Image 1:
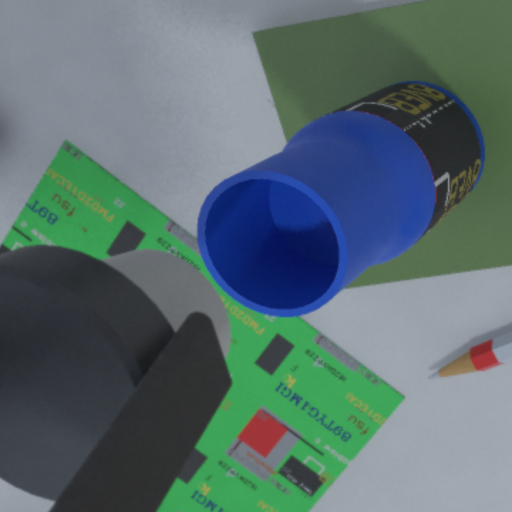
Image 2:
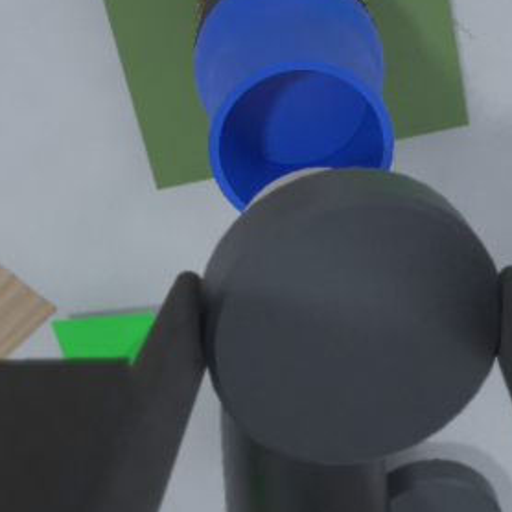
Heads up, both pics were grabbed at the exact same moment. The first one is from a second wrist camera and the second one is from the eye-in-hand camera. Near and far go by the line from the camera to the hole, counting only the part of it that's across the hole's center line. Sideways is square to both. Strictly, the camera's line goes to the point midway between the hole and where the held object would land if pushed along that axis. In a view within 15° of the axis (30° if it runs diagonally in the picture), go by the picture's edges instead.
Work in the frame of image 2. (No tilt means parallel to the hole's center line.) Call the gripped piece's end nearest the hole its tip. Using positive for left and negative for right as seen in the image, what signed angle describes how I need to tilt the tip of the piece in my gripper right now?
-8°
